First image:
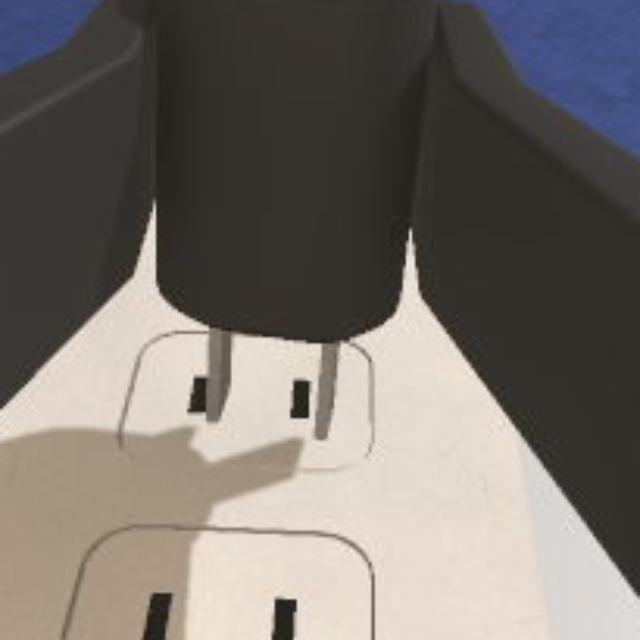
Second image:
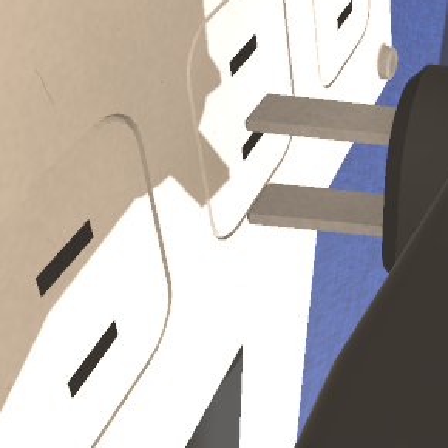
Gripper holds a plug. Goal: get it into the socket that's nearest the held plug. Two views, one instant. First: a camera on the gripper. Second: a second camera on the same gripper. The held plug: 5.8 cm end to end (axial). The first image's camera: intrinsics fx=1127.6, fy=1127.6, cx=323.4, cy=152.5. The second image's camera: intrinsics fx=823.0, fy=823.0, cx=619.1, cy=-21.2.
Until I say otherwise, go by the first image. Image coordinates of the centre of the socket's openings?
(250,396)
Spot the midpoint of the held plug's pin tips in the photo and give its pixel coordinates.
(270,416)
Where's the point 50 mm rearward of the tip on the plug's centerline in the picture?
(297,14)
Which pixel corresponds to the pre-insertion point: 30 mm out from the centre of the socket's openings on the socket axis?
(248,193)
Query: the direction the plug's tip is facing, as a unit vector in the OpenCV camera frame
[-0.07, 0.89, 0.44]
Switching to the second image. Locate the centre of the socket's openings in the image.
(249,97)
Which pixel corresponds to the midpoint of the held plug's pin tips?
(255,157)
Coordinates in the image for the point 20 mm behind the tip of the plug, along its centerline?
(423,174)
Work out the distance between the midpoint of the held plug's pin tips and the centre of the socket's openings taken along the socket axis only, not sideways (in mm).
3.8 mm
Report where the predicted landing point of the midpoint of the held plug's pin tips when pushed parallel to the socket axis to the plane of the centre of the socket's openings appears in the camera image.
(223,154)
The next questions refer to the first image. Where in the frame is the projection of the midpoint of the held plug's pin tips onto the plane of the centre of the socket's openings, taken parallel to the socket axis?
(270,440)
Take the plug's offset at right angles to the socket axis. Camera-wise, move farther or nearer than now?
Farther
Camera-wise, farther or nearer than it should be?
Nearer
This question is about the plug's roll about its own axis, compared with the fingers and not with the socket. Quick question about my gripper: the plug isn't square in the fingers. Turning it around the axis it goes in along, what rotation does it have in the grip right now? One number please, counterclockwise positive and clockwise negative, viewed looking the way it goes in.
-7.9°
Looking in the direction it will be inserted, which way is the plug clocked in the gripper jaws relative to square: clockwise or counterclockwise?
Clockwise
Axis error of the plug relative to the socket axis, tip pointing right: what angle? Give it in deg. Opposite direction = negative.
-2.8
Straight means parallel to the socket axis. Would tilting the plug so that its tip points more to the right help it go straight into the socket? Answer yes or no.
yes
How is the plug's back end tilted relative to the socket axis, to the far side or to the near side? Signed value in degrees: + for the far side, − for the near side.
3.2
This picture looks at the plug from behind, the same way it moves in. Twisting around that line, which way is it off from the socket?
Clockwise.
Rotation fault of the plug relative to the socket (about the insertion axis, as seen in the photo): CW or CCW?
CW
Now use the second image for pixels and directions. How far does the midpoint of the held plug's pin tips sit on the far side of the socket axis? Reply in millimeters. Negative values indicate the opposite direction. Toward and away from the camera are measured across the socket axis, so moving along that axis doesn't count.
-3.9
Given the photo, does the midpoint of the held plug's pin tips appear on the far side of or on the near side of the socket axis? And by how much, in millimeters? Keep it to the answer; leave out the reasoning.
near side, 3.9 mm
